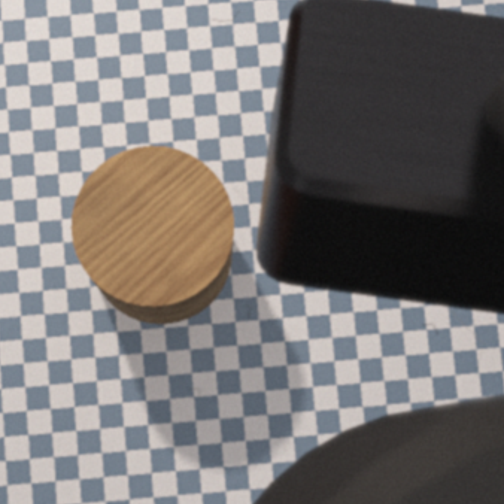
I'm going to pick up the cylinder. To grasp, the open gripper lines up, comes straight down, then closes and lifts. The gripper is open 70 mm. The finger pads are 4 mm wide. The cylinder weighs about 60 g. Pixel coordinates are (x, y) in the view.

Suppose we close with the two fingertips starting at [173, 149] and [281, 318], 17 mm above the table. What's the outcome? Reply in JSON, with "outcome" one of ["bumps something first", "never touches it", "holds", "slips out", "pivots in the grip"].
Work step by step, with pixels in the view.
Way in: clear.
The fingers overlap it by 32 mm from their tips.
They meet a corner or a slope.
That's too steep for friction to hold.
Answer: {"outcome": "slips out"}
